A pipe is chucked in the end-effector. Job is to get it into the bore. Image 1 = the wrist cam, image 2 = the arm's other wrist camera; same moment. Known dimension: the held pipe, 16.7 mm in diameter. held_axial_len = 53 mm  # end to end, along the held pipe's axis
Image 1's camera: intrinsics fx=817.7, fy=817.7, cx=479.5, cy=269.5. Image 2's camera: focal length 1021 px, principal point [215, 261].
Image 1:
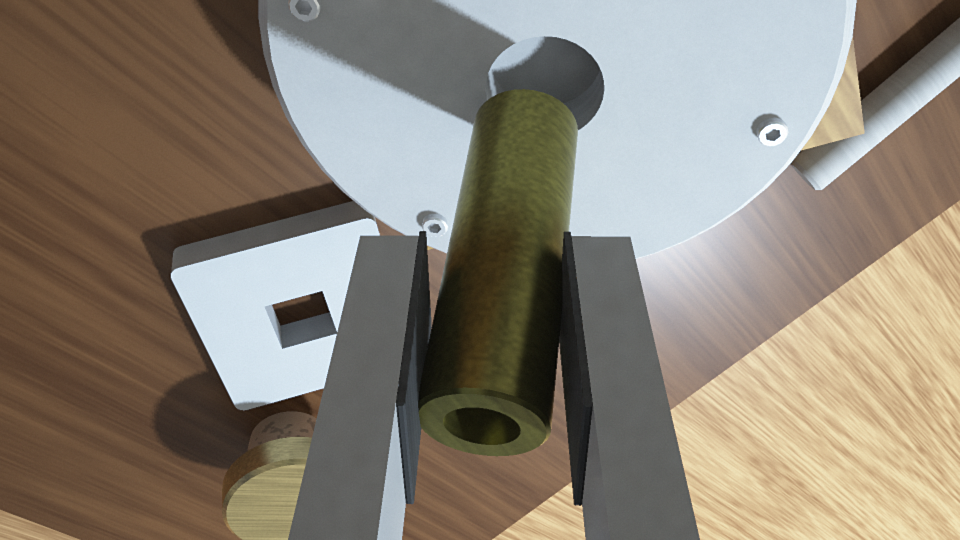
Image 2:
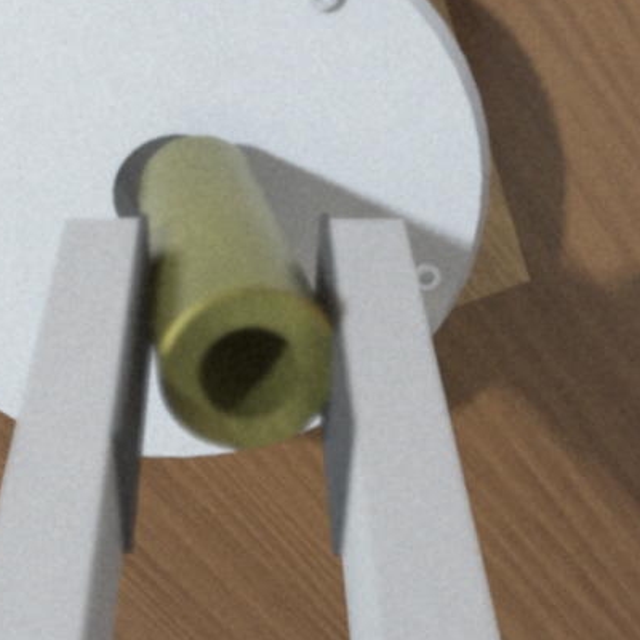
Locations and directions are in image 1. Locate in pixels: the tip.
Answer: [525, 130]
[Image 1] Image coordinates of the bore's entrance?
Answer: [544, 90]
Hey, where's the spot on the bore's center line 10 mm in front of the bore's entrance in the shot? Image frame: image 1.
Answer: [543, 125]
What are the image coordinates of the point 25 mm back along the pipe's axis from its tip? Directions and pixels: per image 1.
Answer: [507, 250]
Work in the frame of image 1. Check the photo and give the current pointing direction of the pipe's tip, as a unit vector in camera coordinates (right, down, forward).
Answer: [0.13, -0.78, 0.61]
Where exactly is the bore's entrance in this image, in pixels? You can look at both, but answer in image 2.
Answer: [178, 195]
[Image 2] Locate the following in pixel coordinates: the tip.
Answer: [198, 193]
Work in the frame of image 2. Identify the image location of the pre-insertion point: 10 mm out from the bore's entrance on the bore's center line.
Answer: [179, 227]
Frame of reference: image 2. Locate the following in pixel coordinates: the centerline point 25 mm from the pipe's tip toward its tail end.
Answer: [217, 260]
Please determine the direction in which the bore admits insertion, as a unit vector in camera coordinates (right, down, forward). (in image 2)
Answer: [-0.04, -0.49, 0.87]
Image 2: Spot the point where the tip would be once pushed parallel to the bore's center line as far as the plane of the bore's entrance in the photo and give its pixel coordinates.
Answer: [197, 173]
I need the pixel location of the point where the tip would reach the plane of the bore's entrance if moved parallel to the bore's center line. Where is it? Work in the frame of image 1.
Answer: [526, 107]
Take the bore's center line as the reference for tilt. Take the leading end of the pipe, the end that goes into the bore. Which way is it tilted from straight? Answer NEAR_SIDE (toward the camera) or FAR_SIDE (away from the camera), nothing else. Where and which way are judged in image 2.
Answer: FAR_SIDE
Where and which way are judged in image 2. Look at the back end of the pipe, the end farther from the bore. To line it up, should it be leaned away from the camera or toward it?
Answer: Away
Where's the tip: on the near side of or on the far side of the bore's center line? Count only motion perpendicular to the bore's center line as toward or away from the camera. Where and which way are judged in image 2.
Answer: Near side
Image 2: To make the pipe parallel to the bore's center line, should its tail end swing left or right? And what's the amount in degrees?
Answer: 4° left
